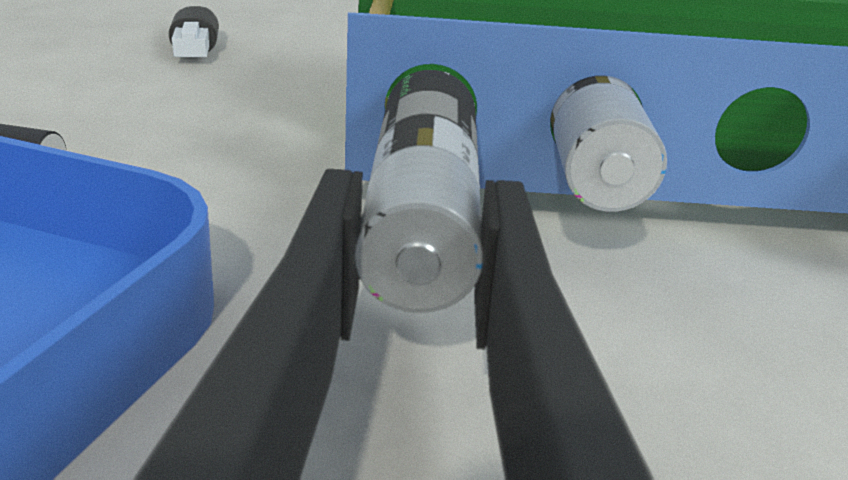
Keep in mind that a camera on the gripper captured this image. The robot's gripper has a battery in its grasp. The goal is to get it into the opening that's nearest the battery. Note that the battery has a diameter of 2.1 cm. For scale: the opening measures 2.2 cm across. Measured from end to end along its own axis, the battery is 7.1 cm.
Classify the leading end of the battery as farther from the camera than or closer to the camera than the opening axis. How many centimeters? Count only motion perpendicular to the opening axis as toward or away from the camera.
0.02 cm farther
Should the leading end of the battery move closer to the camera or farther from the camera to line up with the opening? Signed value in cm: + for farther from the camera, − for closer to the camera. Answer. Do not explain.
-0.02
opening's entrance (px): (430, 109)
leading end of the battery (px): (430, 112)
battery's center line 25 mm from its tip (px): (427, 154)
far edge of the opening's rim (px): (428, 152)
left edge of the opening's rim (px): (384, 106)
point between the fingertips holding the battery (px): (420, 234)
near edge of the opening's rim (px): (433, 63)
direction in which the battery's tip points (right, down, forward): [0.03, -0.48, 0.88]
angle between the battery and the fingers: 0.4°
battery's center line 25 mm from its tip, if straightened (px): (427, 154)
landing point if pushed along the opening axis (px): (430, 110)
